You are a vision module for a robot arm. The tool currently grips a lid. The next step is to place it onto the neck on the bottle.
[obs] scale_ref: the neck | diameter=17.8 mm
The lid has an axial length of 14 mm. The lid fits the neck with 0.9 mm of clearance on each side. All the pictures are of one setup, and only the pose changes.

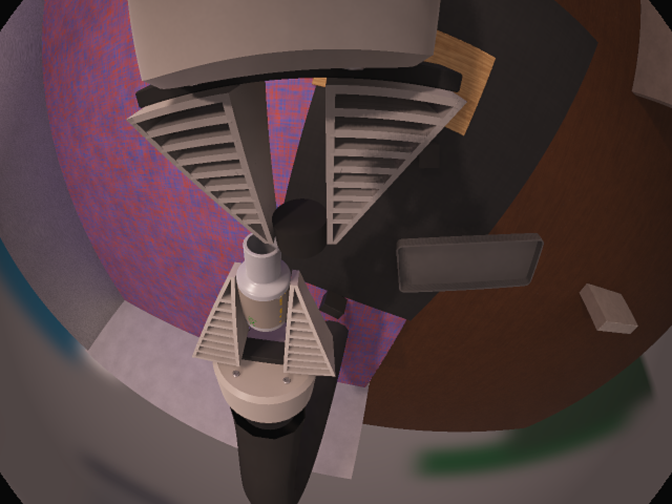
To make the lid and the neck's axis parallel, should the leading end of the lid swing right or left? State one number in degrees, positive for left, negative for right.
10
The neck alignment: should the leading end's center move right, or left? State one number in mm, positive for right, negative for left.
-17.9
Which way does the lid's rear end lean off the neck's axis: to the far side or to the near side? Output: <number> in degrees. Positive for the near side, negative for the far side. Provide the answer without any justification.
4
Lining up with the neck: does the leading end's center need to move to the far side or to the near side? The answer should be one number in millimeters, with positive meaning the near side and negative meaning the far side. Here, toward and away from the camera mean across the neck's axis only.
0.3
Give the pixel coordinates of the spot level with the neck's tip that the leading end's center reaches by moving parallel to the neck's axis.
(301, 244)
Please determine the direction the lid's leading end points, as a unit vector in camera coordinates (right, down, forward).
[-0.02, 0.65, 0.76]

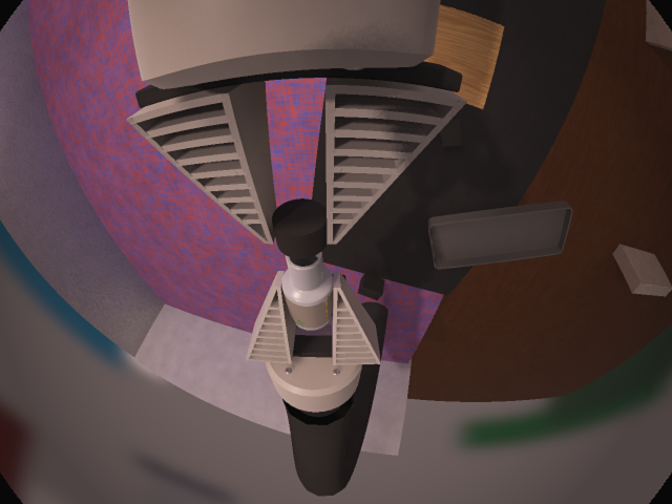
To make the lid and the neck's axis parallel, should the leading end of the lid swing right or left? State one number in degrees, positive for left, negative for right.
0
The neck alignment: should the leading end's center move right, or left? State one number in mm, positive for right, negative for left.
0.0
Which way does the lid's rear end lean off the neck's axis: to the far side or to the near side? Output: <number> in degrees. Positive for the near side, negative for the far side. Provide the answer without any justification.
0
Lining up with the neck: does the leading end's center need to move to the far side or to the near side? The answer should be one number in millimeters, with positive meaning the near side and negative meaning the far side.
0.0
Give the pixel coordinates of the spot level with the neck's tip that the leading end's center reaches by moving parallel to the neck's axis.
(304, 254)
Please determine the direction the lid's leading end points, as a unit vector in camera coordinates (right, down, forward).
[-0.02, 0.65, 0.76]

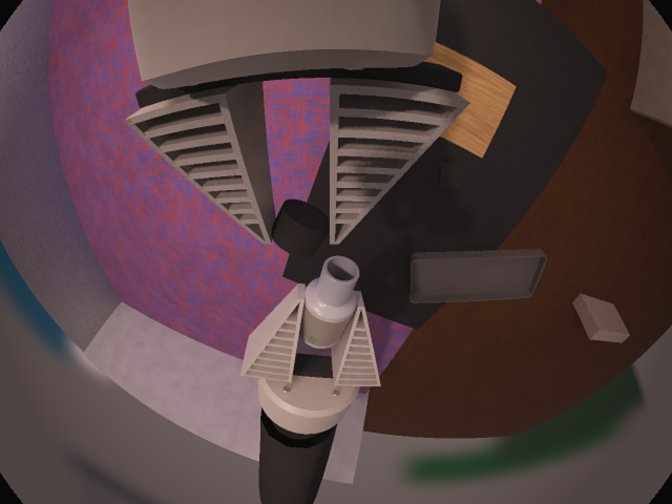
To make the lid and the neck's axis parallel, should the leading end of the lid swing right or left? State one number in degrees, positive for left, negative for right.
-15
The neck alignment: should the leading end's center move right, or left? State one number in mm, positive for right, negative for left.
24.5
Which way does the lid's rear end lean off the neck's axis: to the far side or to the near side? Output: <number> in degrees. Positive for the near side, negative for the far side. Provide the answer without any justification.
-11
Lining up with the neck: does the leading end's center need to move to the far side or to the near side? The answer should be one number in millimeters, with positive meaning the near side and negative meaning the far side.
0.5
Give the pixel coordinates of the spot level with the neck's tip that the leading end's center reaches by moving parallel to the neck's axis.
(291, 255)
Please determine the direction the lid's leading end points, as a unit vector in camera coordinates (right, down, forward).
[-0.49, 0.73, 0.48]

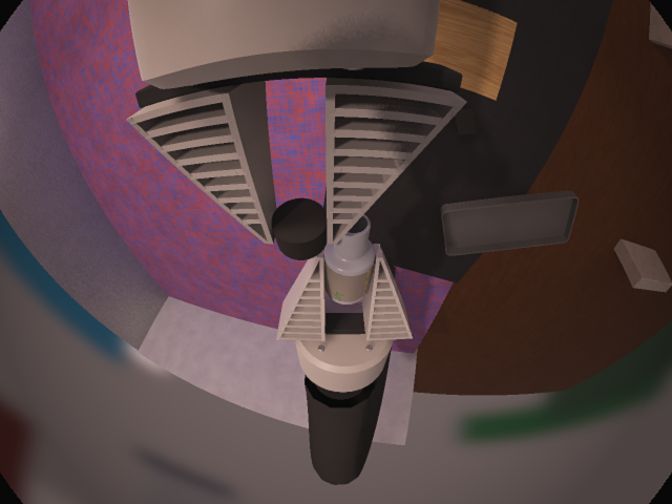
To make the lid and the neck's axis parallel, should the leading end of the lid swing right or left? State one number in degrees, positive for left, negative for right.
0
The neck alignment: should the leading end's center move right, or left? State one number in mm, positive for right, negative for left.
23.6
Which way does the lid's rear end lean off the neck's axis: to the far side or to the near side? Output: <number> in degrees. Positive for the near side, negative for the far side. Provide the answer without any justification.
9
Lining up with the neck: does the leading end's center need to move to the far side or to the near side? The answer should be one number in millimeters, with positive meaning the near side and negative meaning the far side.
-12.0
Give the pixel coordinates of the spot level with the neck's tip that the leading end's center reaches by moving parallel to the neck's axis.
(302, 240)
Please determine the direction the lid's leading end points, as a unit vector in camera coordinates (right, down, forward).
[-0.02, 0.49, 0.87]
